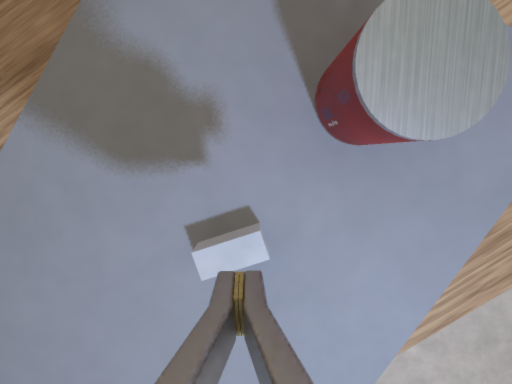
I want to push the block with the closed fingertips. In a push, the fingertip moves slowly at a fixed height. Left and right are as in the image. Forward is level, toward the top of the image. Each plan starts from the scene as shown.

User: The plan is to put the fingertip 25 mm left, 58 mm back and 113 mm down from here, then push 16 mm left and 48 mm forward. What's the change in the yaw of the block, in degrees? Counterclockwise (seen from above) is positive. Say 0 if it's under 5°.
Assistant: -54

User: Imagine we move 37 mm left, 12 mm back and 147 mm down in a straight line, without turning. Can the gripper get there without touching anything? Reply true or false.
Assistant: false

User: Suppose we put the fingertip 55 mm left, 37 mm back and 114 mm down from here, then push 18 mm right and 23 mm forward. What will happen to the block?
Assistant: It slides, and turns clockwise by about 15° (seen from above).
